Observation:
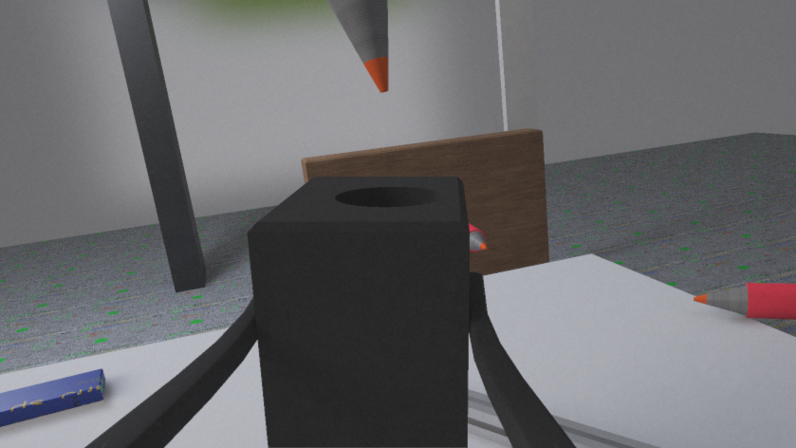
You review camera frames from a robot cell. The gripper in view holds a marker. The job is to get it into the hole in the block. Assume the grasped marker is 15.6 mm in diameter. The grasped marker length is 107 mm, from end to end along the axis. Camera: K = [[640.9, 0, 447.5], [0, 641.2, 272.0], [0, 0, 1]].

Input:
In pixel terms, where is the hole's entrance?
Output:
(389, 196)
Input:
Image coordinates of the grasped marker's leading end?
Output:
(384, 91)
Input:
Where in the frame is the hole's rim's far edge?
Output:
(389, 186)
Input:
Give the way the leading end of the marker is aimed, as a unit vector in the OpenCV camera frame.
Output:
[0.26, 0.96, 0.11]
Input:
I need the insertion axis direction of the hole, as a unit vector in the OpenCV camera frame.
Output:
[0.00, 0.95, 0.30]
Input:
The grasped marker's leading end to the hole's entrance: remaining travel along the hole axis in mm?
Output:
19.8 mm
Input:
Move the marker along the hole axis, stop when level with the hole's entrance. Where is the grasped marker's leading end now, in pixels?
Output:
(387, 198)
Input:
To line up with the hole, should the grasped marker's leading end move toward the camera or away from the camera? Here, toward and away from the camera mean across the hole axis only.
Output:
Away
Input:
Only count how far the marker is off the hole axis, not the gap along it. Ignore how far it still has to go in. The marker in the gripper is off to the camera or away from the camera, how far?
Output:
To the camera, 2.4 mm.
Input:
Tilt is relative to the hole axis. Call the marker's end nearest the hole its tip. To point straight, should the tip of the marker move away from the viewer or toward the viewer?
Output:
away
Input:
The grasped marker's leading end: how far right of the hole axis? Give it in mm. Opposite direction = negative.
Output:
-0.4
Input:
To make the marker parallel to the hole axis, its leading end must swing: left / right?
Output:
Left
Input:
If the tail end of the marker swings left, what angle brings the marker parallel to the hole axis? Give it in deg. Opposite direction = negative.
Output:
-14
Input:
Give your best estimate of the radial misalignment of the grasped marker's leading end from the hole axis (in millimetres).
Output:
2.4
